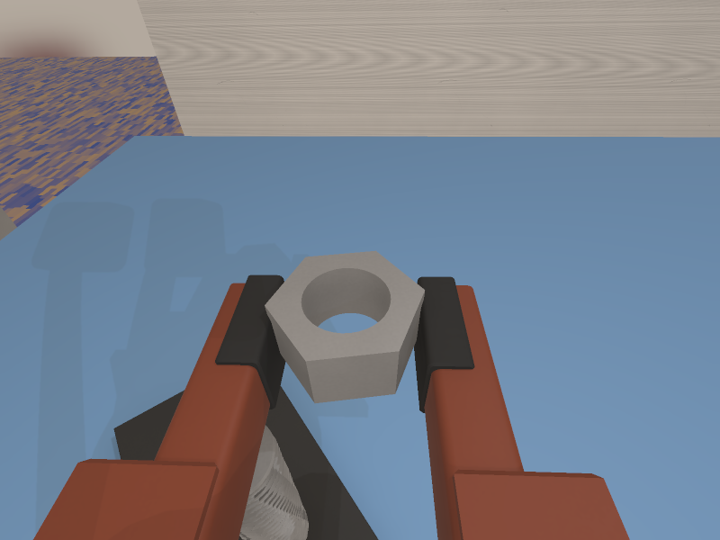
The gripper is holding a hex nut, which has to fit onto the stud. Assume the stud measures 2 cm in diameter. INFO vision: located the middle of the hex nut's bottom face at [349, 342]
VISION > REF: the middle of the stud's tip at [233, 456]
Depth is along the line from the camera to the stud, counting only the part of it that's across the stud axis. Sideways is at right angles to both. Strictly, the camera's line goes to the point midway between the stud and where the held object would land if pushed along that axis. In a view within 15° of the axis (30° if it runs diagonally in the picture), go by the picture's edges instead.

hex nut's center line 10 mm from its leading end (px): [347, 317]
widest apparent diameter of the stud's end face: 91 px
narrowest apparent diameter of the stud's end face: 69 px

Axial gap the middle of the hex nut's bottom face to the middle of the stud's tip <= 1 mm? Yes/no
no
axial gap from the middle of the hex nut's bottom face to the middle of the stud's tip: 10.8 mm
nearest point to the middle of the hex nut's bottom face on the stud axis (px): [220, 436]
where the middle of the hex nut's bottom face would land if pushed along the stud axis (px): [350, 365]

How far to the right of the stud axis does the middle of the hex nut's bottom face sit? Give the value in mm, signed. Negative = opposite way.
33.8

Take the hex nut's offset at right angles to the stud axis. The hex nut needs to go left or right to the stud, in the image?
Left

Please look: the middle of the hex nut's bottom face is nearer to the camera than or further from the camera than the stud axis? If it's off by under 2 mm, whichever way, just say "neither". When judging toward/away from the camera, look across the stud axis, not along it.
further

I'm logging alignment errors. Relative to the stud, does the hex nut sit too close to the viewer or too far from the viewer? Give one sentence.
It sits too far from the viewer.
